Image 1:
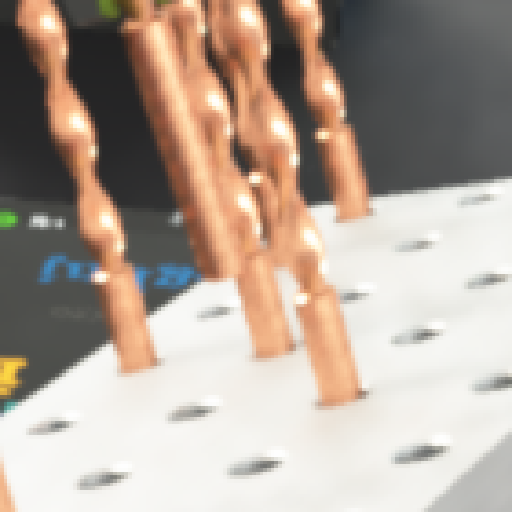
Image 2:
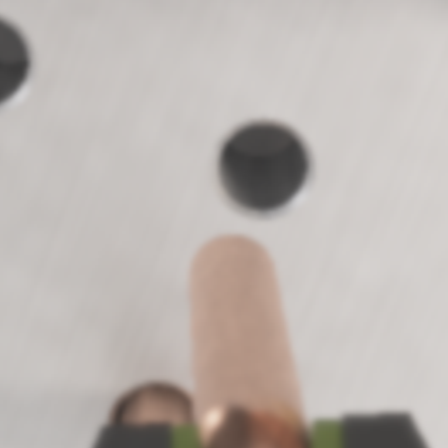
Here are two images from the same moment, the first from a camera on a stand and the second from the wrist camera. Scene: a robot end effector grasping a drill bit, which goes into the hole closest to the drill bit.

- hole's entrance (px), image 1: [257, 464]
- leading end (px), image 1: [226, 275]
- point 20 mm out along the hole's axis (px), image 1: [220, 335]
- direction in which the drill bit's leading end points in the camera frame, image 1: [0.30, 0.92, 0.26]
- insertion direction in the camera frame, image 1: [0.26, 0.94, 0.23]
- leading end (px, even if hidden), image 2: [232, 273]
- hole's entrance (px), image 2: [262, 169]
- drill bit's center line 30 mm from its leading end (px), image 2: [248, 403]
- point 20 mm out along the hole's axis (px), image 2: [267, 230]
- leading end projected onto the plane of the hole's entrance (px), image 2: [231, 181]
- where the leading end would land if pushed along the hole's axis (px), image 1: [277, 457]
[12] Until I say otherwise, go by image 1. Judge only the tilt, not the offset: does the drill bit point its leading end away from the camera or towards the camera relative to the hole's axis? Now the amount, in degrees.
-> away, 1 deg
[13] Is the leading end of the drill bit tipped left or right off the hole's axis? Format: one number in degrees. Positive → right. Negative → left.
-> 2
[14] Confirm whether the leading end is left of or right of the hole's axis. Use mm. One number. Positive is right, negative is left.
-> 3
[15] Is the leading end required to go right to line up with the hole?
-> no
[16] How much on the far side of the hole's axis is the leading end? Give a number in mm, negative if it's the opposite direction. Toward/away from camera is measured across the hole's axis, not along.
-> 1
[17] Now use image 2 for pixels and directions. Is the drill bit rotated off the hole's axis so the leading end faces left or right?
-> left
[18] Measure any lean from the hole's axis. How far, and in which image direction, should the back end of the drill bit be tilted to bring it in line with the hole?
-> 2° to the left
